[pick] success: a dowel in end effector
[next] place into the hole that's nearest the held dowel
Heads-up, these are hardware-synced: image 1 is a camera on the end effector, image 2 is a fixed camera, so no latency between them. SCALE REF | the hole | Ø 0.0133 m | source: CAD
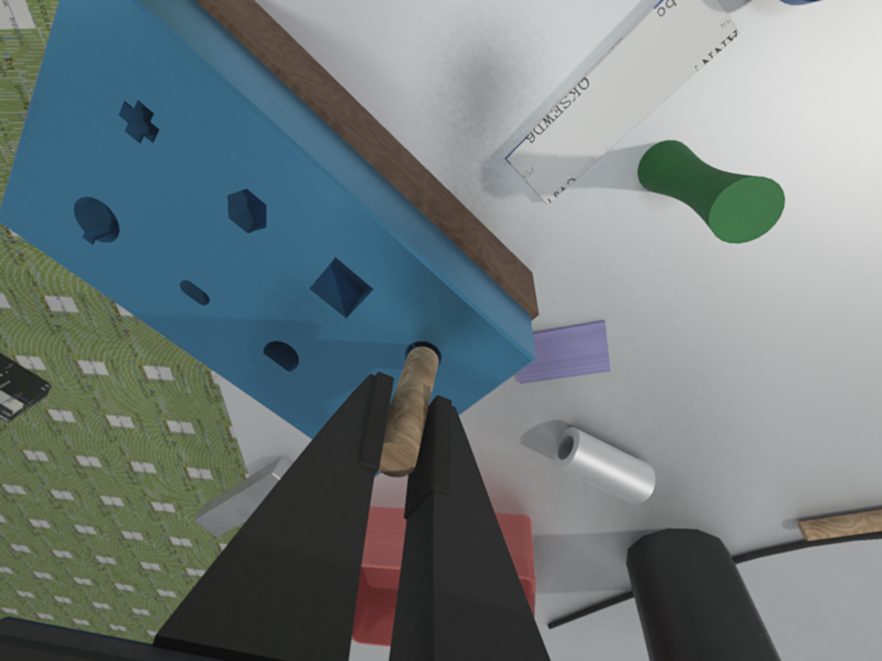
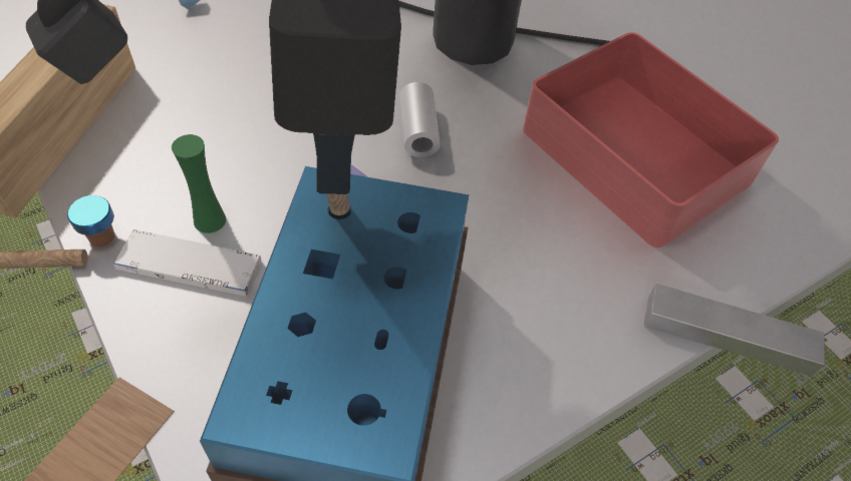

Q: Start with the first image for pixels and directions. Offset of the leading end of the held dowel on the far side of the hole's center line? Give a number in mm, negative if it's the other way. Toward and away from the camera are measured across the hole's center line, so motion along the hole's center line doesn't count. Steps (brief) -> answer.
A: The first image: leading end at (422, 360), hole at (423, 356)
The second image: leading end at (339, 207), hole at (339, 209)
Let g be the gap along the axis, d the offset away from the first image's camera, and s the offset to the right in the first image
s ≈ 0.3 mm
In the first image it looks 1.5 mm out along the axis: 0.57 g + 0.82 d = 1.5
In the second image it looks 0.2 mm across the axis (right is positive): 0.98 d - 0.19 s = 0.2
Solving: g = 2.3 mm, d = 0.3 mm
Final answer: +0.3
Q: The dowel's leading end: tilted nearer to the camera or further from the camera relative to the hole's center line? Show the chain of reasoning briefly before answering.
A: Leading end at (422, 360)
50 mm back along its center line: (398, 444)
If it were straight, that would be at (395, 455)
The difference has a component of 10.9 px nearer to the camera
At about 2.39 px/mm, that's 10.9 / 2.39 = 4.6 mm
Its rear end leans asin(4.6 / 50) = 5° that way, so its leading end points further from the camera
Final answer: Further
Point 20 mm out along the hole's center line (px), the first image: (414, 387)
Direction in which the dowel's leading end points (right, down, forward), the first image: [0.11, -0.43, 0.90]
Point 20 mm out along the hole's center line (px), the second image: (338, 188)
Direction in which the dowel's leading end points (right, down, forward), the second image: [0.03, 0.57, 0.82]
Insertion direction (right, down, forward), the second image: [-0.05, 0.59, 0.80]
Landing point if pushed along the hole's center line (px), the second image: (340, 209)
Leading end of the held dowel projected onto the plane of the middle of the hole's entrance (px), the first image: (423, 357)
